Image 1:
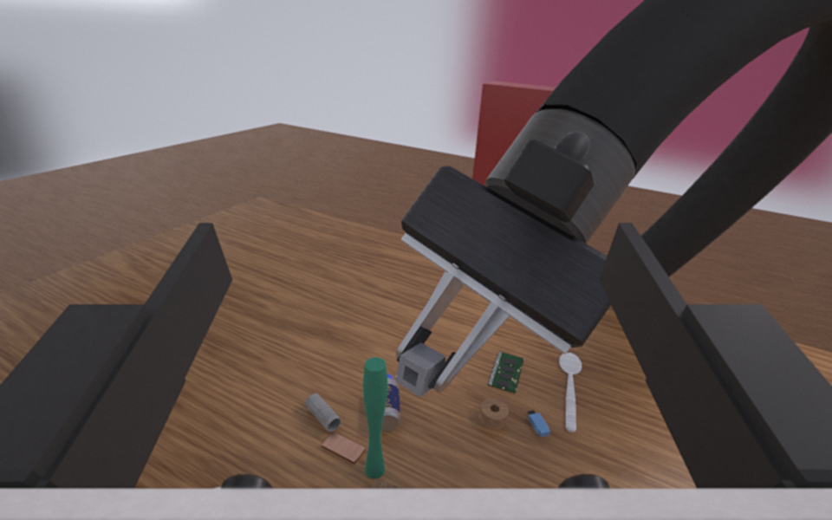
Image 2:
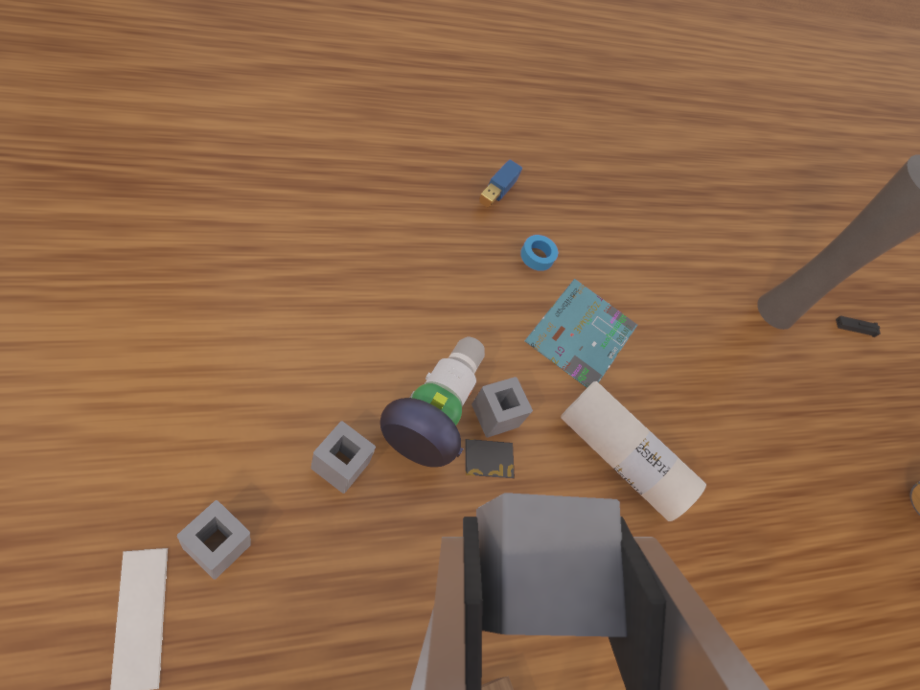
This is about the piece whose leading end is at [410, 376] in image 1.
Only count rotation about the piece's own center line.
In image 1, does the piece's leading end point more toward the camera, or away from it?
toward
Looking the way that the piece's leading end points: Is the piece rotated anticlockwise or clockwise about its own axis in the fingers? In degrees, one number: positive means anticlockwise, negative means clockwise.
-12
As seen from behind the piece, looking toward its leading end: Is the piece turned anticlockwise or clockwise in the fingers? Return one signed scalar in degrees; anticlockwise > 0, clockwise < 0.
-12
